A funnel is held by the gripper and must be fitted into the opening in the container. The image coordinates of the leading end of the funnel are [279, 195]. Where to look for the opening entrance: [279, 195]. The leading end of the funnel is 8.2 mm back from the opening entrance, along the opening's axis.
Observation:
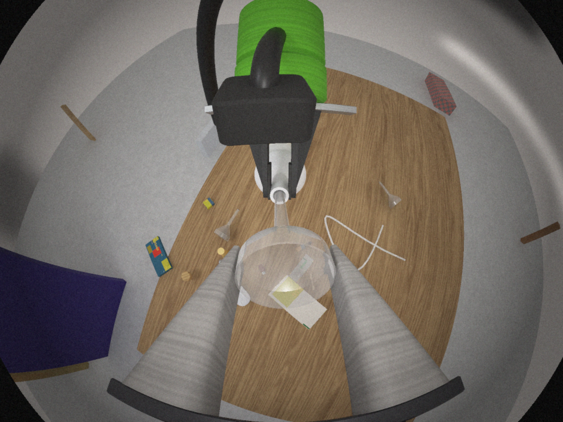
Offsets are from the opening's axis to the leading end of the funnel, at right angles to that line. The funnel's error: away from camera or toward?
Toward the camera.

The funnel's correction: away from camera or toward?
Away from the camera.

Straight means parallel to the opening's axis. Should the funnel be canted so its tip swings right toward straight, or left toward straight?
Right

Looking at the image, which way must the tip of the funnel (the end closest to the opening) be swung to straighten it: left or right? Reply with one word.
right

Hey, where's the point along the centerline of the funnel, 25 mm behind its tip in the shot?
[280, 212]

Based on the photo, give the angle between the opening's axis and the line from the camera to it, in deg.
25°

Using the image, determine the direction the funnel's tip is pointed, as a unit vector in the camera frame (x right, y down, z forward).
[-0.04, -0.48, 0.87]

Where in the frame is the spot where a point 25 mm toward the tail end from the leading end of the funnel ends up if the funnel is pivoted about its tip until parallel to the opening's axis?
[278, 212]

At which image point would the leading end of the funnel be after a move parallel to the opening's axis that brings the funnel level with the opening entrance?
[279, 191]
